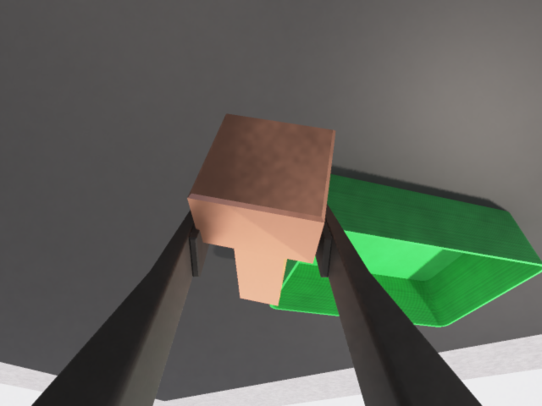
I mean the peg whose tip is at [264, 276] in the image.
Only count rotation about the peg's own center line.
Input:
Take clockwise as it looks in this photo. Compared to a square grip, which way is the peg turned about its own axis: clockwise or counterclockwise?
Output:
clockwise
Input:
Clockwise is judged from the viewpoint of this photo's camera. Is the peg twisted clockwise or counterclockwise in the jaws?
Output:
clockwise
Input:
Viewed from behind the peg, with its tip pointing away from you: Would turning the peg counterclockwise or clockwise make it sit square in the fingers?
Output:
counterclockwise
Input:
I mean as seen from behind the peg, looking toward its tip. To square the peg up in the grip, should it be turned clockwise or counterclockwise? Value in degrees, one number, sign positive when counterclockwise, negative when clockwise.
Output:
12
